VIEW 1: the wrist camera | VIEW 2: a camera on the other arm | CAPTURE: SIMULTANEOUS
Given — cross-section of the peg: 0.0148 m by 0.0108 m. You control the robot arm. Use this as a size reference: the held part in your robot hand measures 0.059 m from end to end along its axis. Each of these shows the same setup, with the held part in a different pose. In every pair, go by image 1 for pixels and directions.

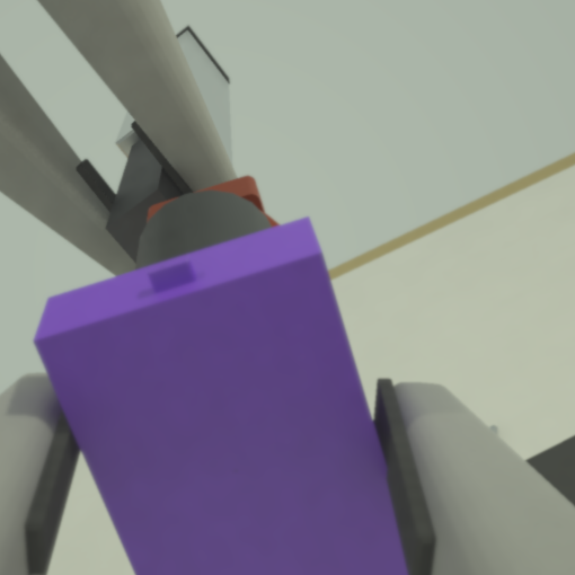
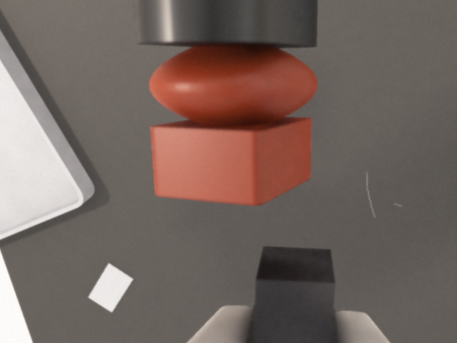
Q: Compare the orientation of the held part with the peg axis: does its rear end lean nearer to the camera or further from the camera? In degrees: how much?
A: nearer, 1°

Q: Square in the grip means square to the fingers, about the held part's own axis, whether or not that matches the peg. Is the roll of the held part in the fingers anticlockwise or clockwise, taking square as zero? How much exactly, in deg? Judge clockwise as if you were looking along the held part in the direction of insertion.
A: anticlockwise, 19°

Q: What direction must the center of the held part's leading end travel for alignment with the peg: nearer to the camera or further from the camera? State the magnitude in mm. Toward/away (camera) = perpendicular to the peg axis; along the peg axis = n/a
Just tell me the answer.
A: further, 3.3 mm

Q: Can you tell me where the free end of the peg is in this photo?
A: (160, 243)

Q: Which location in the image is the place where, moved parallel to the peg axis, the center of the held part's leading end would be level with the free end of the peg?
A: (220, 228)

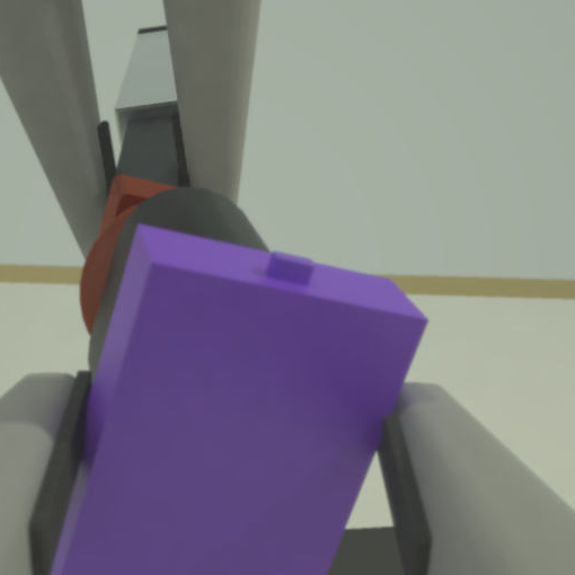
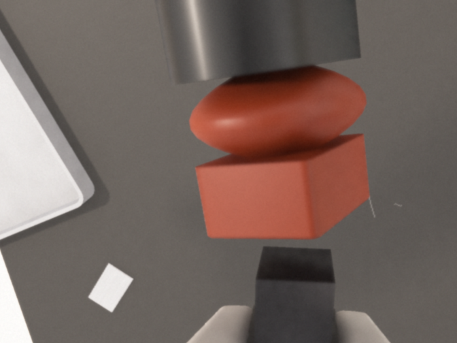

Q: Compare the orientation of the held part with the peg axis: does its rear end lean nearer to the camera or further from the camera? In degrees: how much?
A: nearer, 2°

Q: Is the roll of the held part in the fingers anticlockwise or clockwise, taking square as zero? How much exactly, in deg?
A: clockwise, 16°

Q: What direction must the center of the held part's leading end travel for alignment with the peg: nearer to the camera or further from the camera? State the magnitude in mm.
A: further, 1.8 mm

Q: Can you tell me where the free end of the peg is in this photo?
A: (149, 241)

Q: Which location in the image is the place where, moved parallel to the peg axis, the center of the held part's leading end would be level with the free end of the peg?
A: (152, 231)

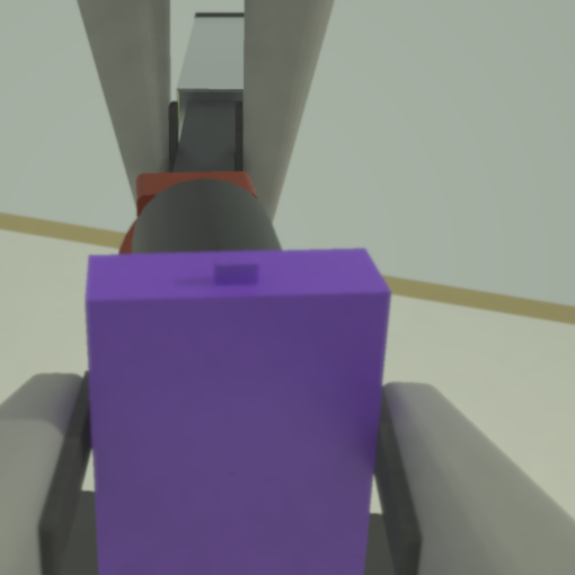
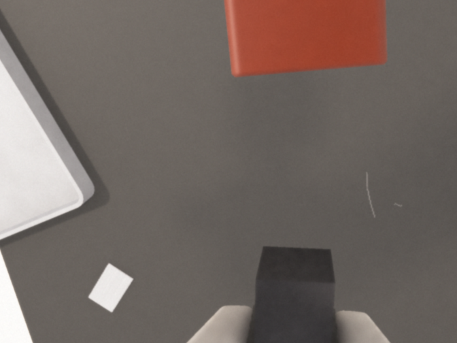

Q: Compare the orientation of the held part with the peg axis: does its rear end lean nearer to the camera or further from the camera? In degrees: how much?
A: nearer, 1°

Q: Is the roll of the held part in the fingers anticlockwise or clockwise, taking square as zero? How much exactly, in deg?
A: 0°

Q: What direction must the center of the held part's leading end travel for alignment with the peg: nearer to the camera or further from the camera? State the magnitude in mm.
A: further, 6.8 mm

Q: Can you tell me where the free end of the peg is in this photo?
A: (203, 213)

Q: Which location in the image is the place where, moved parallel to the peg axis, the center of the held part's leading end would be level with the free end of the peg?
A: (200, 176)

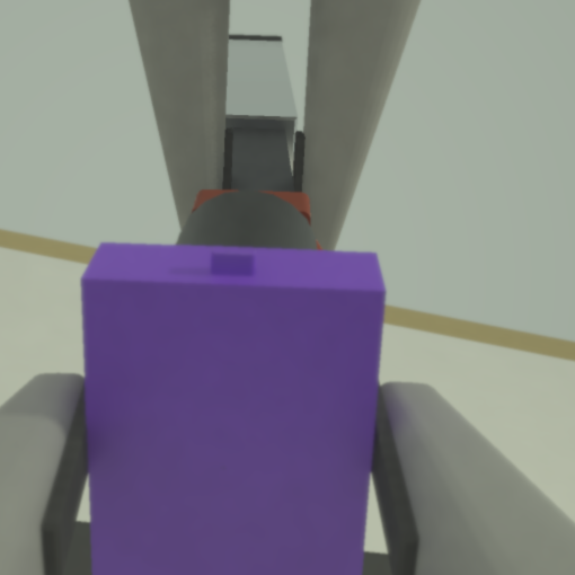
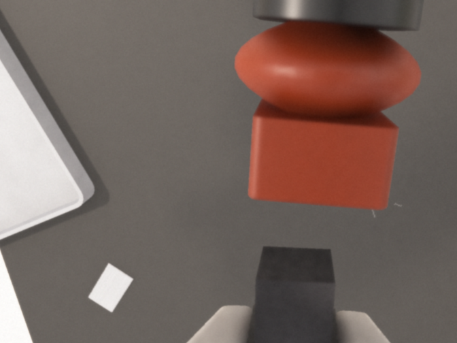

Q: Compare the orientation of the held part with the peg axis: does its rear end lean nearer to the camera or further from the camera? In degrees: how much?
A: nearer, 3°

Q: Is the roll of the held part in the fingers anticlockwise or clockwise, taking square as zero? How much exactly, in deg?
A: 0°

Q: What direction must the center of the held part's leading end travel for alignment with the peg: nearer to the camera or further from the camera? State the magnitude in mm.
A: further, 4.5 mm

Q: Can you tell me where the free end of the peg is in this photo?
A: (261, 251)

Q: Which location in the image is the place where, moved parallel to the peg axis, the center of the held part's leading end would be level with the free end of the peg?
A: (250, 225)
